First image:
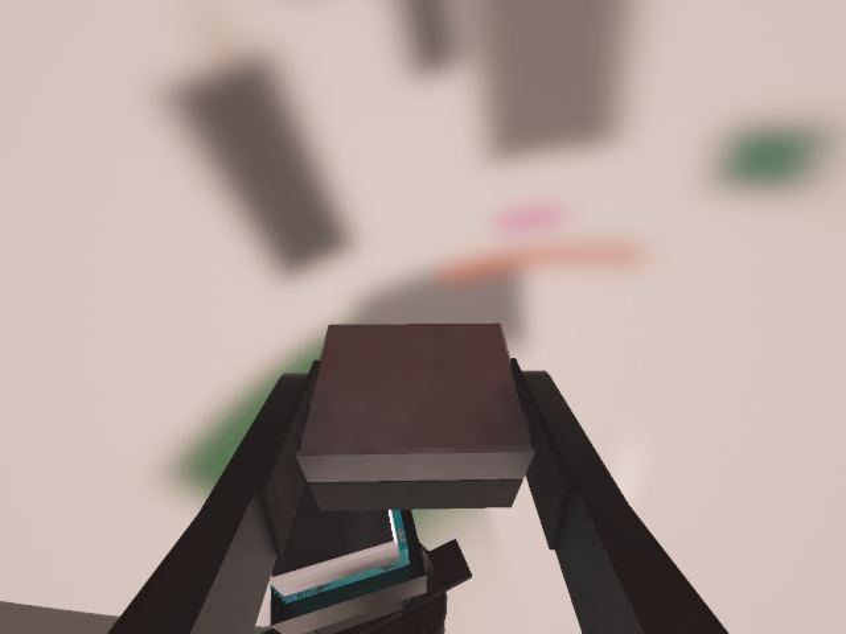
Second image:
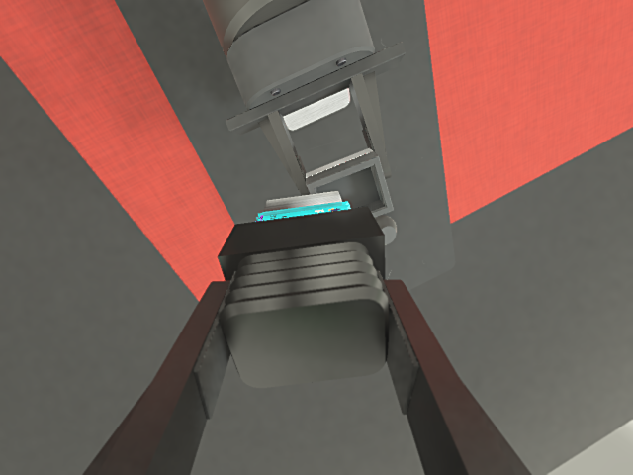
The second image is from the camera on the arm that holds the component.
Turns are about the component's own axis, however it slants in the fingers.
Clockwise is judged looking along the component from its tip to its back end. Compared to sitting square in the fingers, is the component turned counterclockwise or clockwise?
Clockwise
